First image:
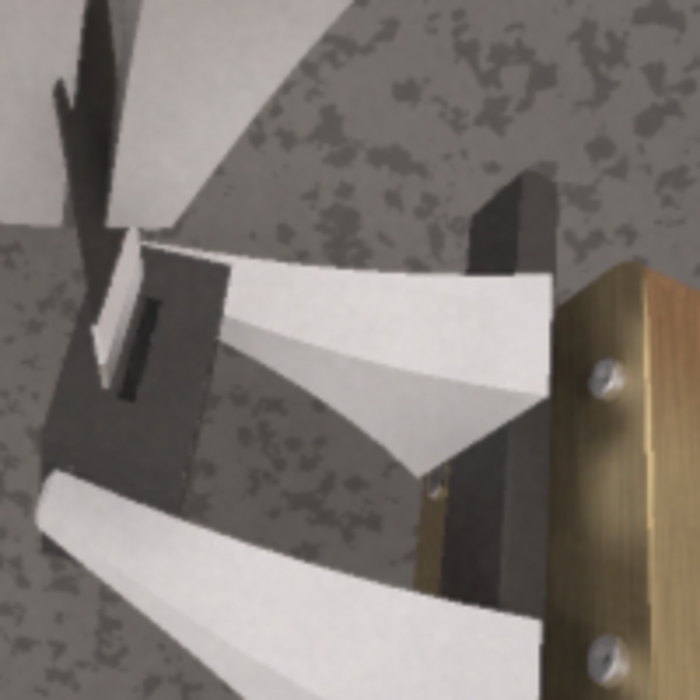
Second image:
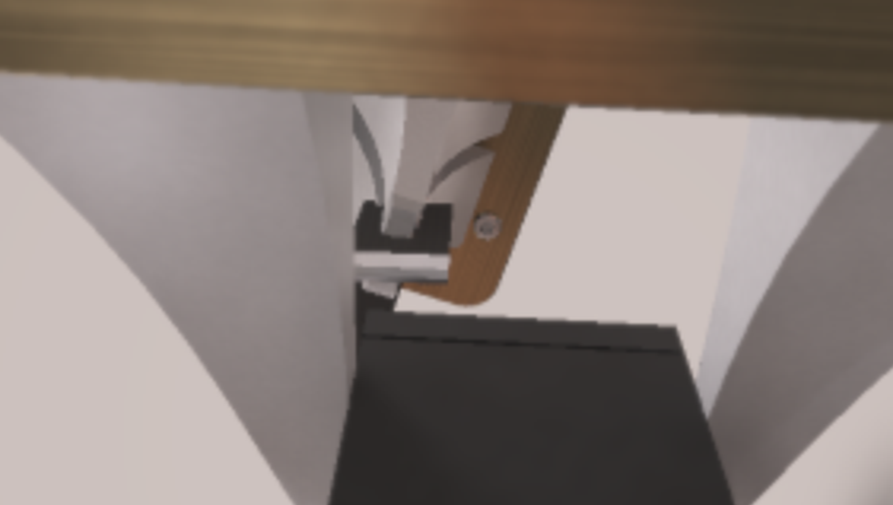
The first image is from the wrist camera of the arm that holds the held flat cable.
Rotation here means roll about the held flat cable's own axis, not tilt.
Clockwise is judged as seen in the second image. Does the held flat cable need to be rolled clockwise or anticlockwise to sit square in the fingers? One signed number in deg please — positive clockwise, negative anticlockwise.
16

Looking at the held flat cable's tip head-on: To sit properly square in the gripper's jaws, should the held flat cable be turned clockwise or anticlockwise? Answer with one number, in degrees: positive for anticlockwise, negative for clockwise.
-16

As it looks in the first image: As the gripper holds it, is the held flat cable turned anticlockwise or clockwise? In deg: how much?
clockwise, 16°

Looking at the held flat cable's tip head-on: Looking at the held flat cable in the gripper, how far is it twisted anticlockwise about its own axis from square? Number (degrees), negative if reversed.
16
